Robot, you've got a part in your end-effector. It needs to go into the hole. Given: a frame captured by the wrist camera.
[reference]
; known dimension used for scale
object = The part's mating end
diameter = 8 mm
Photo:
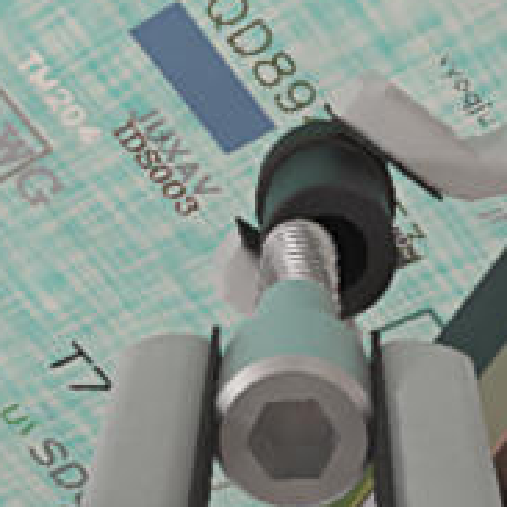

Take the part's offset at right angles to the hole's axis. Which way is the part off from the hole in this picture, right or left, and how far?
Left, 3 mm
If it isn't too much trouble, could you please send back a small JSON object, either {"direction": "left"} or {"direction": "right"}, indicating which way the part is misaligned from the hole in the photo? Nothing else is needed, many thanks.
{"direction": "left"}
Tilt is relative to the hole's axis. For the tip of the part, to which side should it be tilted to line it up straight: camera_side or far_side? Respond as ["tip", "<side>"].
["tip", "far_side"]
